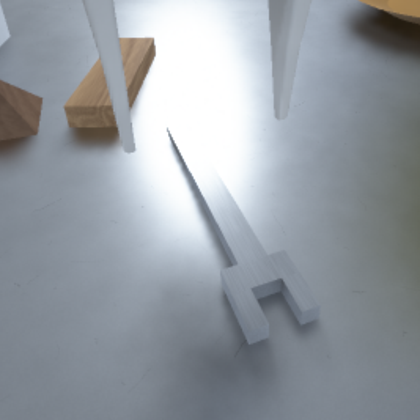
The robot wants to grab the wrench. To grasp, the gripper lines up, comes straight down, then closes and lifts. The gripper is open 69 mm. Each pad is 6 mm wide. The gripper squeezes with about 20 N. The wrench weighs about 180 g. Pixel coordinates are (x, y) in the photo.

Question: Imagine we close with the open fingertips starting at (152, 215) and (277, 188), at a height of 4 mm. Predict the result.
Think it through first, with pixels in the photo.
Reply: Way in: clear.
The fingers overlap it by 4 mm from their tips.
Width at the pads: 13 mm
Once gripped, the pads press on it head-on.
Weight: about 180 g
Center of mass: (220, 206), 4 mm horizontally from the middle of where it's gripped
The pads can hold that.
Answer: It's held firmly, and lifts cleanly.
